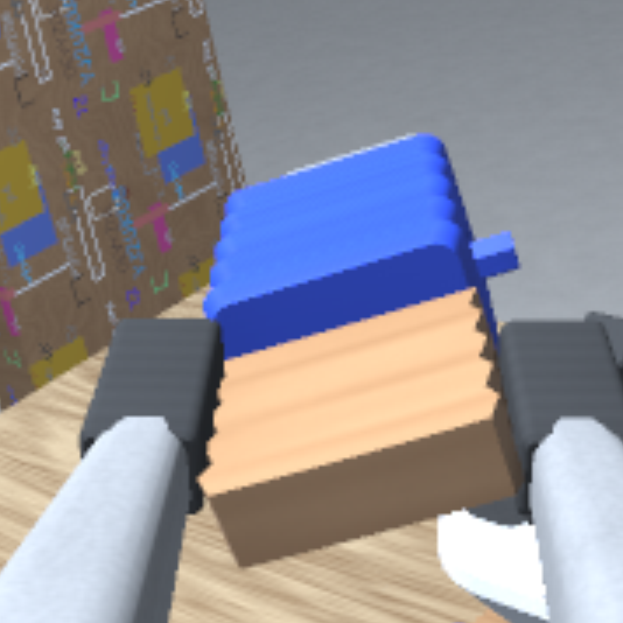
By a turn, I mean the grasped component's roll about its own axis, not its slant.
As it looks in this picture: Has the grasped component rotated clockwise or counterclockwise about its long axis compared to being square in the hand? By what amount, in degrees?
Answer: Counterclockwise, 18°

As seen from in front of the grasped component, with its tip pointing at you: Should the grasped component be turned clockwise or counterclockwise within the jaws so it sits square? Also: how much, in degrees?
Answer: Counterclockwise, 18°

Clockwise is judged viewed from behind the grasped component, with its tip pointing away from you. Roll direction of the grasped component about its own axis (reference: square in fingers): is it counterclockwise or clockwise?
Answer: Counterclockwise
